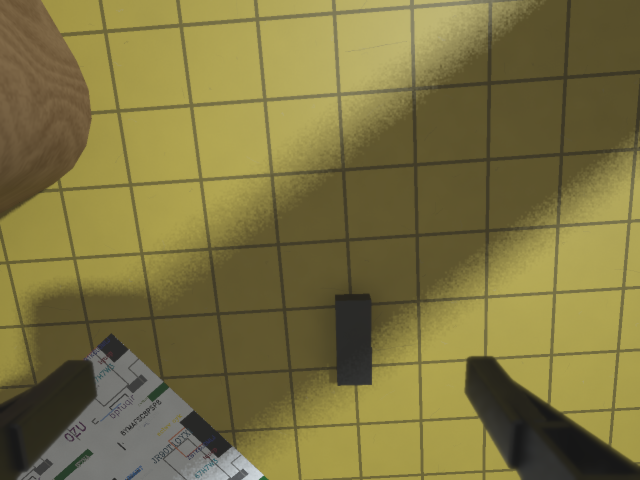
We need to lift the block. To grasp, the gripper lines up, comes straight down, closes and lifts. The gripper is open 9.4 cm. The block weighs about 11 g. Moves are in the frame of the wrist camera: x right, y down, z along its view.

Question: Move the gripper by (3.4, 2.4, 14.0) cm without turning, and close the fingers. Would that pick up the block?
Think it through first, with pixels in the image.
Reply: Open fingertips: (281, 340) and (439, 338)
Their height above the table: 0.6 cm
Way in: clear.
The fingers overlap it by 0.5 cm from their tips.
Width at the pads: 2.0 cm
Once gripped, the pads press on it head-on.
Weight: about 11 g
Center of mass: (353, 339), 0.0 cm horizontally from the middle of where it's gripped
The pads can hold that.
Answer: Yes.

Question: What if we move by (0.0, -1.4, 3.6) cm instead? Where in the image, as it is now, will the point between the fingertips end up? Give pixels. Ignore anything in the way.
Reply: (289, 301)

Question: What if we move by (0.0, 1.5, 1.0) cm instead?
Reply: (282, 417)

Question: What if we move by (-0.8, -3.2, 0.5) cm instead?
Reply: (251, 248)

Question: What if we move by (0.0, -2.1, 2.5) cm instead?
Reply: (287, 285)

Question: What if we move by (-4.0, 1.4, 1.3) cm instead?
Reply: (145, 410)
